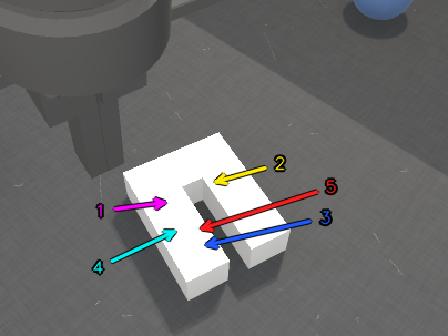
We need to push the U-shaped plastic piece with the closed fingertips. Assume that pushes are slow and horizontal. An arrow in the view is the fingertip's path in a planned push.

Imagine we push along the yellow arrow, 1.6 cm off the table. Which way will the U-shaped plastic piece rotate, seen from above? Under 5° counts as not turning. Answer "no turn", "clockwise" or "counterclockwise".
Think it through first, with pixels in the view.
The push goes from (265, 167) to (216, 181).
In the view, it goes mostly left.
The center of mass is at (202, 208).
The push's line passes above the center of mass.
Pushing left, above the center of mass, turns it counterclockwise.
Answer: counterclockwise
